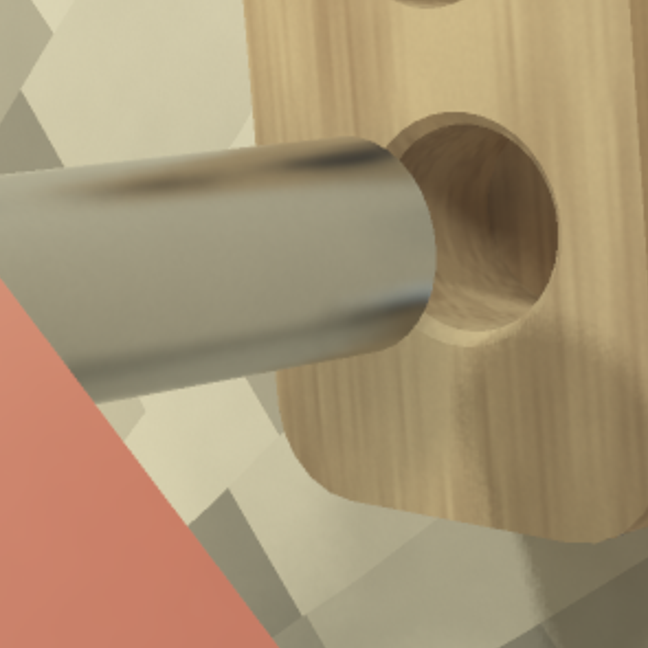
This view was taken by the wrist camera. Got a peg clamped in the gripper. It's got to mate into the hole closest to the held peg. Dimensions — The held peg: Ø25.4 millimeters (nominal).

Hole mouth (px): (455, 229)
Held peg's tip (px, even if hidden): (363, 243)
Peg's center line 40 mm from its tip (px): (76, 286)
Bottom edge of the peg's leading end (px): (379, 333)
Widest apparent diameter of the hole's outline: 209 px
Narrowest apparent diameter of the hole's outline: 173 px
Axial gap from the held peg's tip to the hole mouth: 19.5 mm

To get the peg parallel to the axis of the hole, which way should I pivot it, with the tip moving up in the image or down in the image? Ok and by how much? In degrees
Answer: Up, 0.9 degrees

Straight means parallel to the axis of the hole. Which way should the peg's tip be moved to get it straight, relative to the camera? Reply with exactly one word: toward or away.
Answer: away

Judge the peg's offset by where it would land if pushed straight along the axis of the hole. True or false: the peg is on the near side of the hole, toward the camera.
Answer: True

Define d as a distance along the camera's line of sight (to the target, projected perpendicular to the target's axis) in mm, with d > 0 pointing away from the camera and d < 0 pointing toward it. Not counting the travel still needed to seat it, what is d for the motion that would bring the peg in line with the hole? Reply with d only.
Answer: 3.5
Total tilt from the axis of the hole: 3.2 degrees
